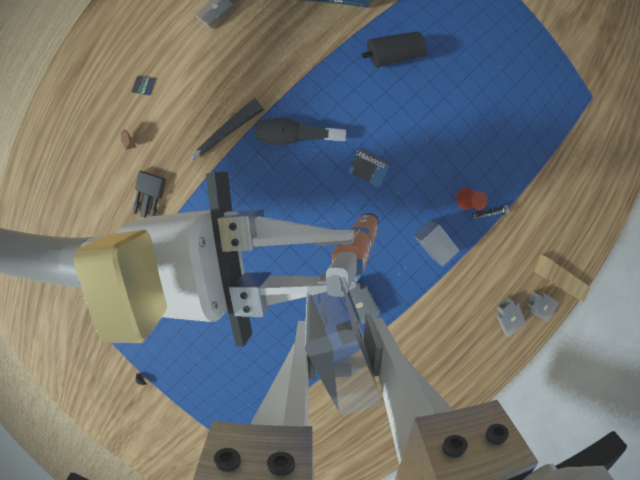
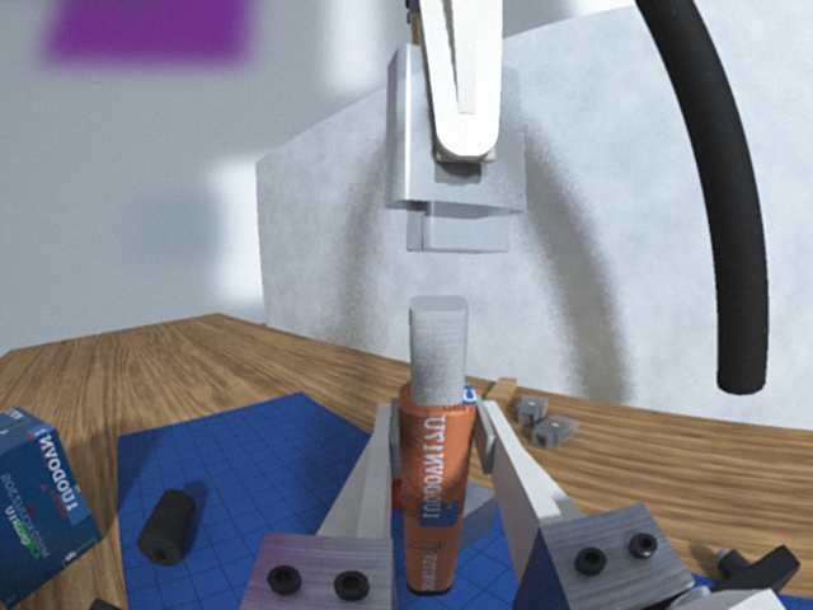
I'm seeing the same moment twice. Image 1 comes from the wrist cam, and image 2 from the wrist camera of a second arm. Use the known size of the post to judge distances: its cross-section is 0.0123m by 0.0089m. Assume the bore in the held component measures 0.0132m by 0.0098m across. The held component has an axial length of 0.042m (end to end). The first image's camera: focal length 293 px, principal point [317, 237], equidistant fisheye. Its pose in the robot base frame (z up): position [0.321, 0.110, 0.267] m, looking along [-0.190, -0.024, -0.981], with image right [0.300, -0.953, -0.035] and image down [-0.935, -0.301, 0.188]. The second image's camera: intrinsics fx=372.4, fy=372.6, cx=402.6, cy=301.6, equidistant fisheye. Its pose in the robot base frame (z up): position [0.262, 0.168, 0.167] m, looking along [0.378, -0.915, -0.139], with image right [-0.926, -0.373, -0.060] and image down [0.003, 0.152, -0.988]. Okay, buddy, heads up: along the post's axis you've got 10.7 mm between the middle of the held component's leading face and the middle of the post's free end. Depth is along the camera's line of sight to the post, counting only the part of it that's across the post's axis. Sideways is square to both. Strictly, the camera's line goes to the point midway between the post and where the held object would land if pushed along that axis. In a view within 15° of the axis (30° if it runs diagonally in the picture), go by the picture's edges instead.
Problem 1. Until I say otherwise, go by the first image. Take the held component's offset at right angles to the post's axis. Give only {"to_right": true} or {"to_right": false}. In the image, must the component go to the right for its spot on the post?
{"to_right": false}

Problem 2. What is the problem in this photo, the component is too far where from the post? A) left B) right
B

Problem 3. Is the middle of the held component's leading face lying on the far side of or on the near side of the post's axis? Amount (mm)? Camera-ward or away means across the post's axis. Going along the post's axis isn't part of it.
Far side, 2.7 mm

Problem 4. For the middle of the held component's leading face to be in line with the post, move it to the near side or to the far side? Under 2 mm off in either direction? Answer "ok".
Near side

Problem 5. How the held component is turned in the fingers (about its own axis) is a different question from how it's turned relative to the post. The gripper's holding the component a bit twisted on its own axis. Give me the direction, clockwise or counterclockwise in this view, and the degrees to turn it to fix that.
Clockwise, 20.2°

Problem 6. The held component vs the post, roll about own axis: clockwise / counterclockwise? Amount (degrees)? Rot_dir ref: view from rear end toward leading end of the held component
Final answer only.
Counterclockwise, 18.9°

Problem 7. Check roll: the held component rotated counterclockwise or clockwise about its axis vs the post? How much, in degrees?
Counterclockwise, 18.9°

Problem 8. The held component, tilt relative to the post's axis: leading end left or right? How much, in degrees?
Left, 15.5°

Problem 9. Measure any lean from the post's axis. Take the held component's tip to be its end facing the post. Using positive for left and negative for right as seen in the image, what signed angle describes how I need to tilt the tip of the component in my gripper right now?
-15.5°

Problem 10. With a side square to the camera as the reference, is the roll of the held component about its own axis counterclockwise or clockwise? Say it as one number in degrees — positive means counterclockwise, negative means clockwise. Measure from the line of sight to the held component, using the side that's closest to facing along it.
12.1

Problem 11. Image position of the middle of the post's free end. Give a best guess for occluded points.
[336, 282]

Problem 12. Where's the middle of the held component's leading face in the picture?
[334, 302]

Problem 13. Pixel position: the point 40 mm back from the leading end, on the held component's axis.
[345, 372]

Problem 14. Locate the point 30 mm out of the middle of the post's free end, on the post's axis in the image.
[316, 317]

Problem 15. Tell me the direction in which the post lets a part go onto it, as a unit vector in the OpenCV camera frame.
[0.27, -0.23, 0.94]

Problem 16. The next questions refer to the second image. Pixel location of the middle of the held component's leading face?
[456, 251]

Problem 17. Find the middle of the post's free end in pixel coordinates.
[438, 303]

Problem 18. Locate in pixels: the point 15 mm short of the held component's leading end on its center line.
[456, 179]

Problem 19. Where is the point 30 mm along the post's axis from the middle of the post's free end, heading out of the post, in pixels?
[437, 155]

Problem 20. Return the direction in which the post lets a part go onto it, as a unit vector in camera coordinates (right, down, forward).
[0.03, 0.93, 0.37]

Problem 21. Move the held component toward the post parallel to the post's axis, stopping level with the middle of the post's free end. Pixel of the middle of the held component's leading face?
[455, 300]

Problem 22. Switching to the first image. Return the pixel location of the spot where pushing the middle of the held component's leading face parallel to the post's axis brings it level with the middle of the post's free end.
[340, 291]

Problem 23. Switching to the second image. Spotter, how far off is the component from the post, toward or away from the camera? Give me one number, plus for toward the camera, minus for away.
-1.6 mm

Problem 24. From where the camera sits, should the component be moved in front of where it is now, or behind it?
in front

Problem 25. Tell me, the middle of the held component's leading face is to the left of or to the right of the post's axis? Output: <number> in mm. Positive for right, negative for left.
3.5

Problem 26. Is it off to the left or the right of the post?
right
